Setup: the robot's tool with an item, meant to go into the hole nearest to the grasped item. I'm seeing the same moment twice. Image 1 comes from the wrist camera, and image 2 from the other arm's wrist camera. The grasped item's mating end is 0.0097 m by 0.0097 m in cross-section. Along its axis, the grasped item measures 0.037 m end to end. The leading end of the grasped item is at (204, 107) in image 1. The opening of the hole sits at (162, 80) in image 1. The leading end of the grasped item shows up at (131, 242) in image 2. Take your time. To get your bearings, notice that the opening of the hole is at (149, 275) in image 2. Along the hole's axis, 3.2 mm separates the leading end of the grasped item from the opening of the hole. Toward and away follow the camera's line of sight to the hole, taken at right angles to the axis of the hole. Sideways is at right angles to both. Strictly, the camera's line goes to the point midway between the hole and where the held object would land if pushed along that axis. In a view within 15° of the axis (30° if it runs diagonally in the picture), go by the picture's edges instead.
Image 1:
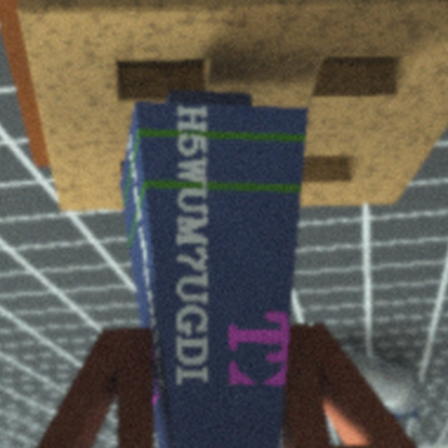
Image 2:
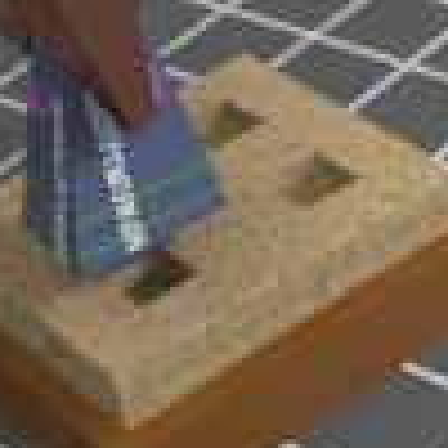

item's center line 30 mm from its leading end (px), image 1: (214, 385)
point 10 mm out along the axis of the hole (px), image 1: (165, 161)
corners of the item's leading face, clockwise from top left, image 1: (170, 89), (249, 92), (236, 124), (162, 121)
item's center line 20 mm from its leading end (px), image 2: (108, 130)
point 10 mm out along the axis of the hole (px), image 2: (136, 220)
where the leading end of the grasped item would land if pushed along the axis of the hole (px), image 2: (134, 259)
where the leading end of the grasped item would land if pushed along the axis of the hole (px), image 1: (203, 82)
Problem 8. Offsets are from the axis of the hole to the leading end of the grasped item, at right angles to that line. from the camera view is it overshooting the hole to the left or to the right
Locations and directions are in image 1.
to the right
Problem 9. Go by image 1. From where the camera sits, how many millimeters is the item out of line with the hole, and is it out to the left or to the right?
5 mm, to the right
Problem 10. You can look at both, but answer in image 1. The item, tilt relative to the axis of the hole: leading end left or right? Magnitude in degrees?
right, 1.3°
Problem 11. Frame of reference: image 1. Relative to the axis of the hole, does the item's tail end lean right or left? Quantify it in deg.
left, 1.3°
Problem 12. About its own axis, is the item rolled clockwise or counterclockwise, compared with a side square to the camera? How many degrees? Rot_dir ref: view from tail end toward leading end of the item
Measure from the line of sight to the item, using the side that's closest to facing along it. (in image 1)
clockwise, 8.7°
